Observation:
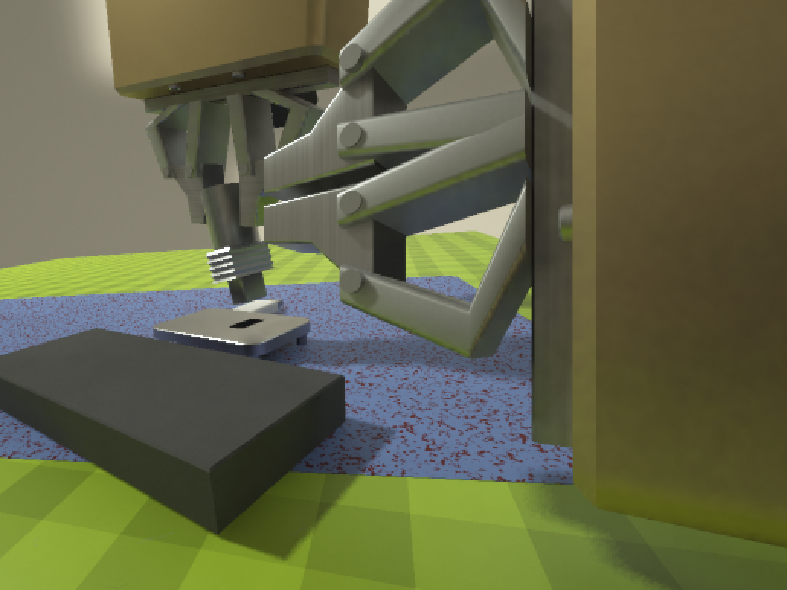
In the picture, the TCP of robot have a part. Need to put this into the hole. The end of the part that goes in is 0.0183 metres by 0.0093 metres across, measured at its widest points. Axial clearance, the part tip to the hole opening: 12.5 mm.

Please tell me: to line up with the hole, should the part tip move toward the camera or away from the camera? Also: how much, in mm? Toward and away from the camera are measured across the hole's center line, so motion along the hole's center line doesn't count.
Hard to tell from this view: probably between 1.0 mm away and 14.0 mm away. I'd look again from closer, or from another side.
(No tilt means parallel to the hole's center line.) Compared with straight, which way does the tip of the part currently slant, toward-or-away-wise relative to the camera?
Toward the camera
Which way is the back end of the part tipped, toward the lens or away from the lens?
Away from the lens
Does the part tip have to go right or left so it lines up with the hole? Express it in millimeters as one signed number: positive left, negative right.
2.8
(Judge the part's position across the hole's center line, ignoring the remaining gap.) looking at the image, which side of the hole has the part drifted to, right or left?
right
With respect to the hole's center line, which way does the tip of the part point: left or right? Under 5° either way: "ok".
Right
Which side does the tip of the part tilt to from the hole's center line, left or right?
Right
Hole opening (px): [247, 323]
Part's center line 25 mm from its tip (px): [238, 249]
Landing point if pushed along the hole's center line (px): [252, 325]
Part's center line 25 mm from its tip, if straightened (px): [246, 248]
